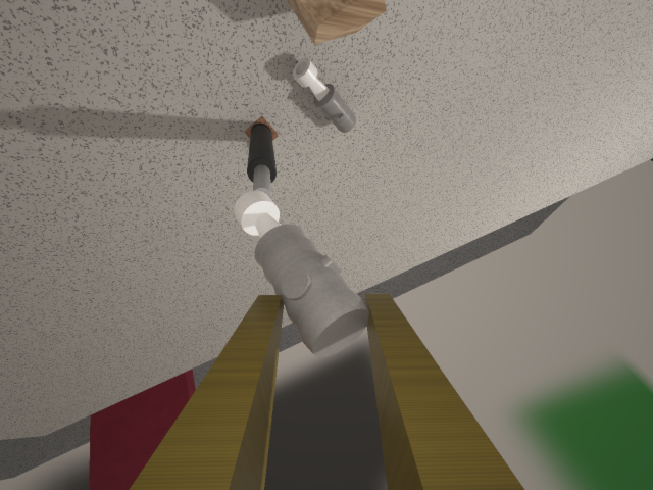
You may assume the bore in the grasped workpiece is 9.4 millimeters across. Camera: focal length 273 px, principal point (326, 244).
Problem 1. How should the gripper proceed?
Tilt the grasped workpiece's rear end 21° left and 3° towards the camera, pivoting on its leading end. Move the grasped workpiece 4 mm right and 4 mm away from the camera. Then push it straight on.
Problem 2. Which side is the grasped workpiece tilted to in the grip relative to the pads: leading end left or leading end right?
Left
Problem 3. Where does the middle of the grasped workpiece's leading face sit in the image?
(253, 207)
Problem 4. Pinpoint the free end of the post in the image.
(262, 196)
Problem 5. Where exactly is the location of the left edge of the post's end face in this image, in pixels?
(252, 195)
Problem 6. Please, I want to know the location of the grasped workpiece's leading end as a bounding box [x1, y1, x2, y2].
[234, 190, 270, 223]
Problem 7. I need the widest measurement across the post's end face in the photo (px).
19 px
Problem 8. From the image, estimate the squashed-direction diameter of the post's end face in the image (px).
17 px
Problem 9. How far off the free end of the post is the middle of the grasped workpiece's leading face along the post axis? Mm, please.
19 mm
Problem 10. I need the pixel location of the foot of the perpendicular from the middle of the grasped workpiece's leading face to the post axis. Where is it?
(262, 215)
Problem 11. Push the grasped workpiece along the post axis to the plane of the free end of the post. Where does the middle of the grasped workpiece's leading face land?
(253, 188)
